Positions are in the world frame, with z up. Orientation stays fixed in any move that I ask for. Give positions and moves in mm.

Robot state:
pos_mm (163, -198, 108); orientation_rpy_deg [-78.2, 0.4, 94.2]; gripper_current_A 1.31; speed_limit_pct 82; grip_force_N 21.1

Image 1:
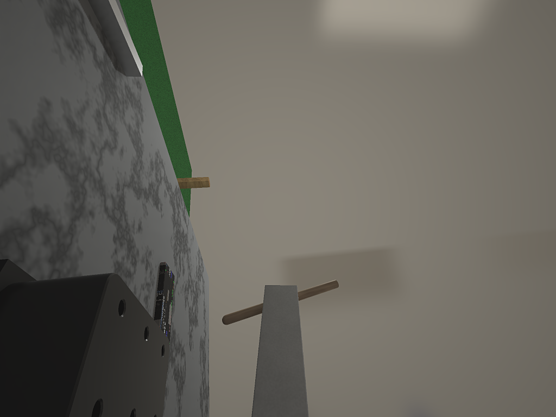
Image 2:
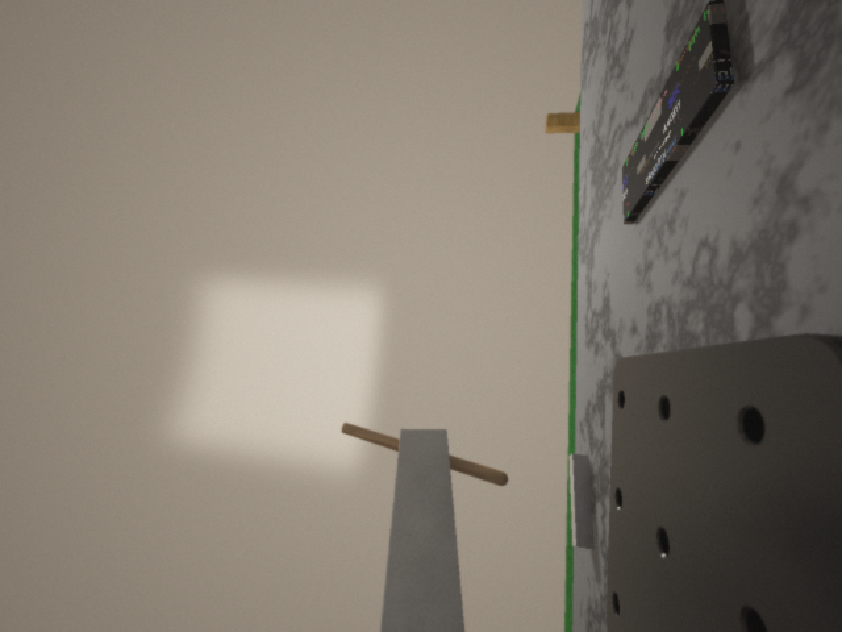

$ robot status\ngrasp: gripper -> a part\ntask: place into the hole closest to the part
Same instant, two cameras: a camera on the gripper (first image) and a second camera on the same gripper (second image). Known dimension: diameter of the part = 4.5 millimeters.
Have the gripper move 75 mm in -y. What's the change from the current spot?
(0, -75, 0)
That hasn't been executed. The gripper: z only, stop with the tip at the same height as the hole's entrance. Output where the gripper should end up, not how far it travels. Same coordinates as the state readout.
(163, -198, 75)
